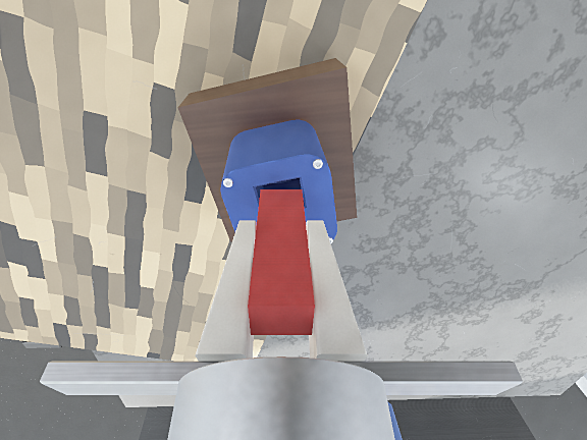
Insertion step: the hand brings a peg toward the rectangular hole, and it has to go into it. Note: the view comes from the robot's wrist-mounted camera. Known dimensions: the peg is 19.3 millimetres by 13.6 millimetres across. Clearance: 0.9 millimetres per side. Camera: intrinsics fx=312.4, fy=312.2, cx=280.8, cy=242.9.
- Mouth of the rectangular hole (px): [280, 197]
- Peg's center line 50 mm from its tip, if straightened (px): [287, 275]
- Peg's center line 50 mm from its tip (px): [281, 274]

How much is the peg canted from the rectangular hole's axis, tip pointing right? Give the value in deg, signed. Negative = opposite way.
2

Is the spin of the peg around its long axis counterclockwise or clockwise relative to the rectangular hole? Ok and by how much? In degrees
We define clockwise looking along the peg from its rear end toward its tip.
Clockwise, 12 degrees

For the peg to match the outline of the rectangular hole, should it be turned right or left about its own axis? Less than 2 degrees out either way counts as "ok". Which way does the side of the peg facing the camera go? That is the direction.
Left
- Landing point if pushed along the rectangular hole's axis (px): [281, 199]

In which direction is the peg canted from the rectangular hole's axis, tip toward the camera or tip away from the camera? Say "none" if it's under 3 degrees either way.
none

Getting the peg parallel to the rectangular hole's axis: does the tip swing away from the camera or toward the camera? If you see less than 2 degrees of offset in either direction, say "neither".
neither
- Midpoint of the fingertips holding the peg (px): [281, 233]

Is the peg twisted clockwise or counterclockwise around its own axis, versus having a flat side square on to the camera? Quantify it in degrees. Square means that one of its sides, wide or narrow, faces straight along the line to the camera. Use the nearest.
0 degrees

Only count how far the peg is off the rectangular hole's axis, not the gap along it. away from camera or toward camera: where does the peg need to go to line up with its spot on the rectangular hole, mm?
toward camera, 1.0 mm

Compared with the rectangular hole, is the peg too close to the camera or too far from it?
Too far
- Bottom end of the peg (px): [281, 202]
